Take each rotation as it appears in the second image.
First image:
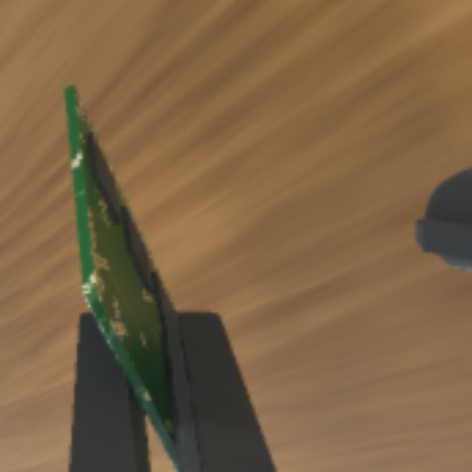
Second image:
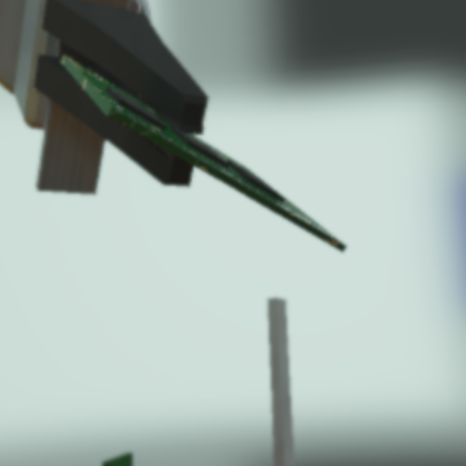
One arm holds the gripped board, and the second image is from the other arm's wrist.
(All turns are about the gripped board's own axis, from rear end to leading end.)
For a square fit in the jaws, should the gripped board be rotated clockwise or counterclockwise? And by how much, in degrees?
Counterclockwise, 23°
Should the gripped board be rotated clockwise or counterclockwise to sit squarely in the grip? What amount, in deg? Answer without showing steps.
Counterclockwise, 23°
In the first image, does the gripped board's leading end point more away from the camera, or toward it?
Away
